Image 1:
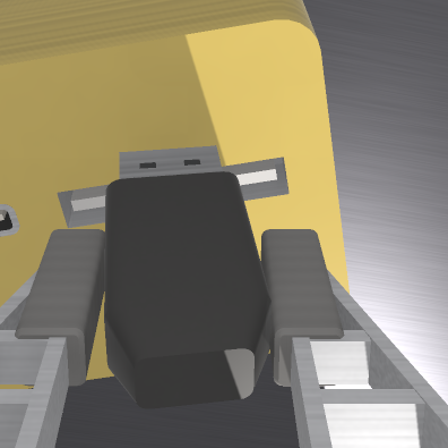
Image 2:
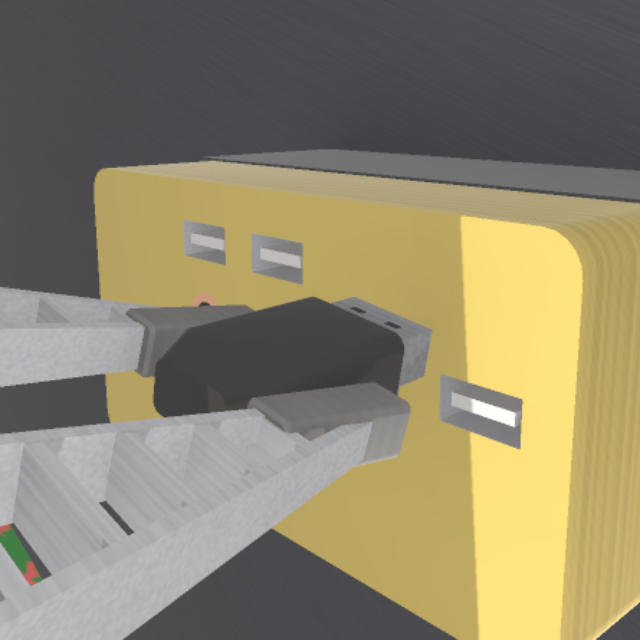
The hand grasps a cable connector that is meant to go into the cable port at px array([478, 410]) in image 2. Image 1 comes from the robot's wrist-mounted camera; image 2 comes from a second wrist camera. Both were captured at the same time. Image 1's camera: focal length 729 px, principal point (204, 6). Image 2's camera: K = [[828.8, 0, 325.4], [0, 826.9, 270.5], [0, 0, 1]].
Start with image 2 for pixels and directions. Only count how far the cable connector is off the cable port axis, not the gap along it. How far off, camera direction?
3.8 mm too far from the camera.
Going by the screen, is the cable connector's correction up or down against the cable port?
The correction is down on the screen.
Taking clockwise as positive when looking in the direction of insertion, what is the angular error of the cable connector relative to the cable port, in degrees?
10°
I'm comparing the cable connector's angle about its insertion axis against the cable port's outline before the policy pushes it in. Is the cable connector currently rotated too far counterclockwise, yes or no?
No.
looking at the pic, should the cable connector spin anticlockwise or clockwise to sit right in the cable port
anticlockwise
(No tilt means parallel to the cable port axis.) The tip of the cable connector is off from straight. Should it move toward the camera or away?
toward
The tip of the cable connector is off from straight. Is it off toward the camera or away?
away
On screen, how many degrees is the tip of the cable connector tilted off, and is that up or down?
2°, up
